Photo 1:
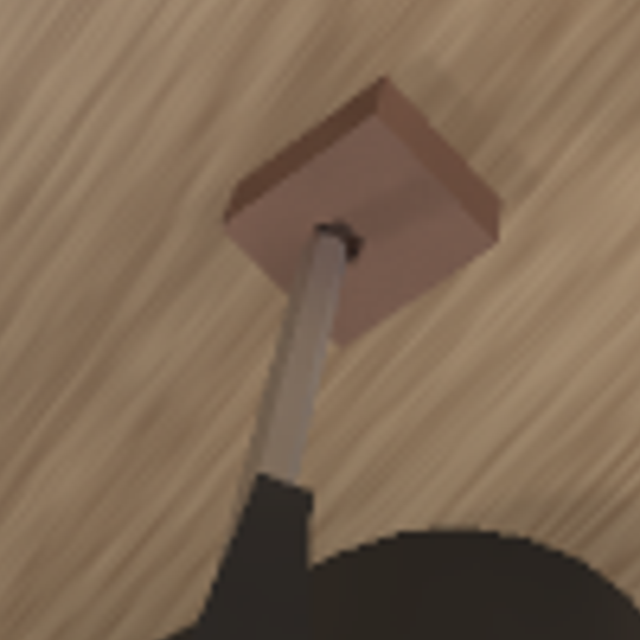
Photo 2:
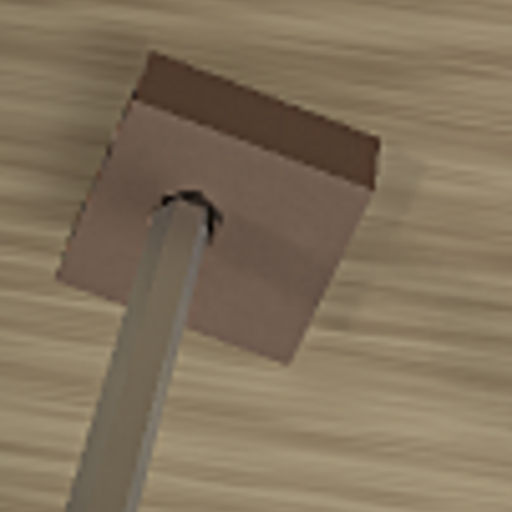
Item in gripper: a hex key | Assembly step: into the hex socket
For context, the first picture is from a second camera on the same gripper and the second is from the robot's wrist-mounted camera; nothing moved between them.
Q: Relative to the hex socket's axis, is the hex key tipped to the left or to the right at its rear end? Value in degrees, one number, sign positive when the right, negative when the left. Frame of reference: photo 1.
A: 0
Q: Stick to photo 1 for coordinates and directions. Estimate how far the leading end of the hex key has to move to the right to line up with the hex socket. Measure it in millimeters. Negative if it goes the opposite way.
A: 0.9
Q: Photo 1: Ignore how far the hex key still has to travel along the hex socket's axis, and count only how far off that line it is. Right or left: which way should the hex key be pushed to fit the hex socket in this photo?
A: It should be pushed to the right.
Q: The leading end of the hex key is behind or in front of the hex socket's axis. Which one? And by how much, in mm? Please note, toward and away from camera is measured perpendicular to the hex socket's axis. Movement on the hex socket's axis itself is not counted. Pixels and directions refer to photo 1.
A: in front, 0.1 mm
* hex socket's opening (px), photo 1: x=336, y=246
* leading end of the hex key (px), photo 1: x=326, y=250
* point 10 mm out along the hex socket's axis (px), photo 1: x=322, y=299
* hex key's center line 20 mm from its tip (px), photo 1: x=297, y=363
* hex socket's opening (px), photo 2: x=186, y=220
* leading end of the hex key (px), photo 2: x=181, y=220
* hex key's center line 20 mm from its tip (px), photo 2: x=141, y=364
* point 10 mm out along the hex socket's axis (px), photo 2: x=167, y=288
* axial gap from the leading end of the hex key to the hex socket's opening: 1.4 mm
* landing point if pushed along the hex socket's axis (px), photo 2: x=184, y=211
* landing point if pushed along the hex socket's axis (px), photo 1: x=327, y=243
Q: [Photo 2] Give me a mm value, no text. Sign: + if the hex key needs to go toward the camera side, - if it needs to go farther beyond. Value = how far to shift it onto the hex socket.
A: -0.8
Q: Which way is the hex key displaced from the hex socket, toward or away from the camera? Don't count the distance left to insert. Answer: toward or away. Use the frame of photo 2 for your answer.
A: toward
